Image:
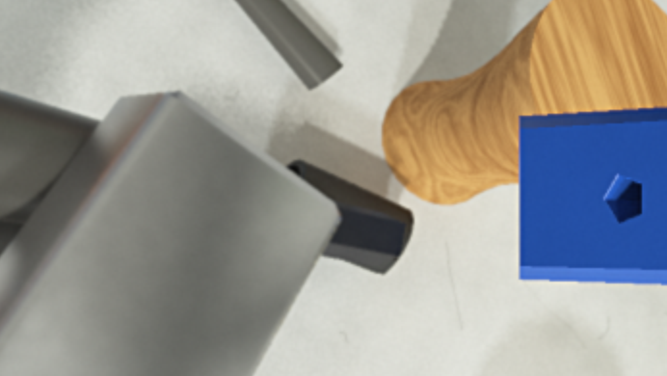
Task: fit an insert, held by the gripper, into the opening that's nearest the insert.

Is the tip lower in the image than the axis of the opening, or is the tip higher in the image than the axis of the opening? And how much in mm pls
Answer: Lower, 4 mm

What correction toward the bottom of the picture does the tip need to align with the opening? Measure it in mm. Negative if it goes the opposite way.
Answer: -4

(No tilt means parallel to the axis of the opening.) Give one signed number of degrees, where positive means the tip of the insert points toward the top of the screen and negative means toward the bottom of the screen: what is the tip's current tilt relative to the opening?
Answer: -11

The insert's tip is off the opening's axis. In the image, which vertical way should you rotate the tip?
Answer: Up

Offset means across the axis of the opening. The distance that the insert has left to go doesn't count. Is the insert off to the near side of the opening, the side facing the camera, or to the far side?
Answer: far

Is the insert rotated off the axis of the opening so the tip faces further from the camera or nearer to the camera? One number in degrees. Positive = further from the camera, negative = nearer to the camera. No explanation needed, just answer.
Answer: -1

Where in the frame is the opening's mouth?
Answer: (624, 199)

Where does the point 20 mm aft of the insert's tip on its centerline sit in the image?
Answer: (82, 174)

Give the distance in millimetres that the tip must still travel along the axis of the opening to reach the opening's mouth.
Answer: 26 mm

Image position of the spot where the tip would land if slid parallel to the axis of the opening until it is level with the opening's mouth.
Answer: (616, 235)
